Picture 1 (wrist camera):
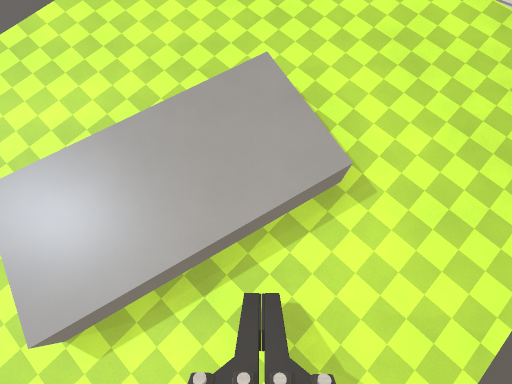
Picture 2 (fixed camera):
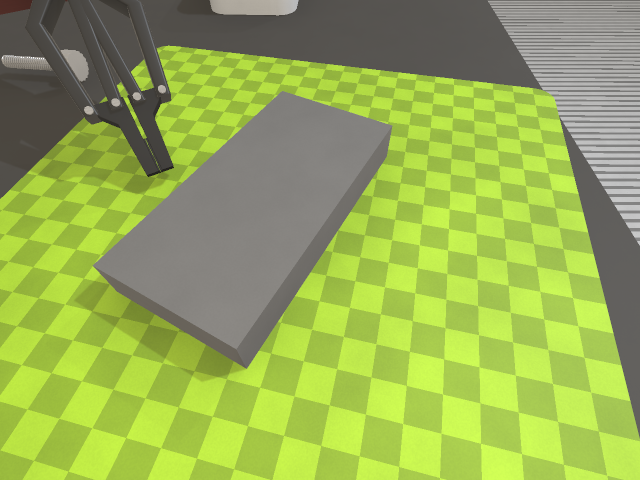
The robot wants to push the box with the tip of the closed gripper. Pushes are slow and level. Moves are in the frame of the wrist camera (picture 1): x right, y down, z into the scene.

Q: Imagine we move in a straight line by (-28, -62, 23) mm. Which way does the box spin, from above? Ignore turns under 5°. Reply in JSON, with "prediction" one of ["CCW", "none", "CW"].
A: {"prediction": "CCW"}
